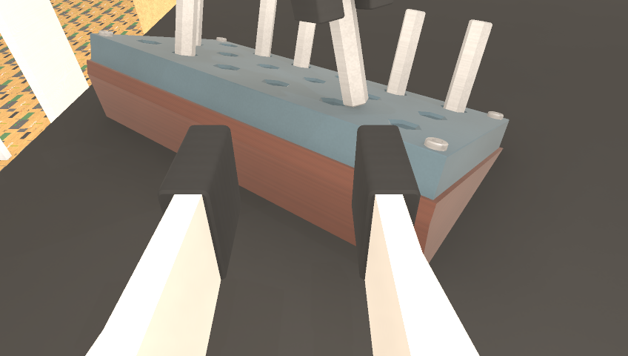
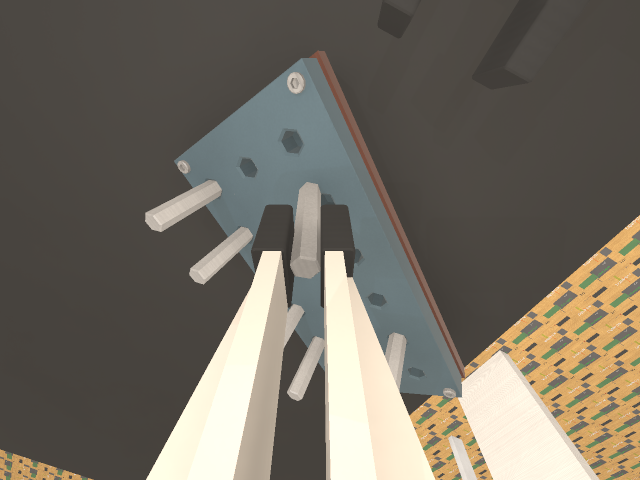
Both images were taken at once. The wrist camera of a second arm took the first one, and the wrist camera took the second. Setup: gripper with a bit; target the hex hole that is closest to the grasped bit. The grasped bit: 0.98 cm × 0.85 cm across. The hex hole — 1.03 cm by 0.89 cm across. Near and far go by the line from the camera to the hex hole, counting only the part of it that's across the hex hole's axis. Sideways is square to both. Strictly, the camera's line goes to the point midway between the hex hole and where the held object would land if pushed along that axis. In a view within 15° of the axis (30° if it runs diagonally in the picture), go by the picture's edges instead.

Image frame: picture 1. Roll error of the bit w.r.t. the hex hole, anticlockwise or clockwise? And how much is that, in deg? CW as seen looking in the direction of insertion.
14.0° clockwise

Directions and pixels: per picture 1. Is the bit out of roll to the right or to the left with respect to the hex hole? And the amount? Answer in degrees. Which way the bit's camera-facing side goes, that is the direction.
14.0° left
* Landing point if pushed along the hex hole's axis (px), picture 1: [355, 107]
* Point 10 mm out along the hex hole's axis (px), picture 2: [315, 214]
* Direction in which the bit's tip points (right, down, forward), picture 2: [0.00, -0.61, 0.79]
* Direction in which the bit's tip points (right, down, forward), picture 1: [0.20, 0.85, 0.48]
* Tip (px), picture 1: [356, 102]
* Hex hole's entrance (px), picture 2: [324, 204]

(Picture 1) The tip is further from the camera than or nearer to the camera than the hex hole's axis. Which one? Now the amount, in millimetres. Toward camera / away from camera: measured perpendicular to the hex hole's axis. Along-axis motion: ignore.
2.5 mm nearer

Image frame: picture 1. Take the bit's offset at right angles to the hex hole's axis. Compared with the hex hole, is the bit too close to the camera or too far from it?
Too close
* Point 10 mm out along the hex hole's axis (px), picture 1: [339, 75]
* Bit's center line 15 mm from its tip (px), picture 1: [350, 63]

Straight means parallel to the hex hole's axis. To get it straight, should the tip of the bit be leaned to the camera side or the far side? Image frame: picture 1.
Lean it 8.8° to the camera side.

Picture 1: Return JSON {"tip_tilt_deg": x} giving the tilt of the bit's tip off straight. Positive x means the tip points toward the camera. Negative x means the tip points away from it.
{"tip_tilt_deg": -8.8}
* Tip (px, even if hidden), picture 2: [310, 191]
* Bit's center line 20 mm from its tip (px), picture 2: [308, 215]
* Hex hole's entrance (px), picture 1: [334, 101]

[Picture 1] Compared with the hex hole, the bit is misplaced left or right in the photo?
Right

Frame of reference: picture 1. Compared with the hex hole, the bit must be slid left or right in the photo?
Left
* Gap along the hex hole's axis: 1.7 mm
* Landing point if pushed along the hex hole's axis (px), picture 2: [311, 189]

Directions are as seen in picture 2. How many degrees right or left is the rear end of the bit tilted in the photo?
18.7° right.

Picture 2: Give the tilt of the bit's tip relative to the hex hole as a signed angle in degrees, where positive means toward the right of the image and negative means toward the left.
-18.7°
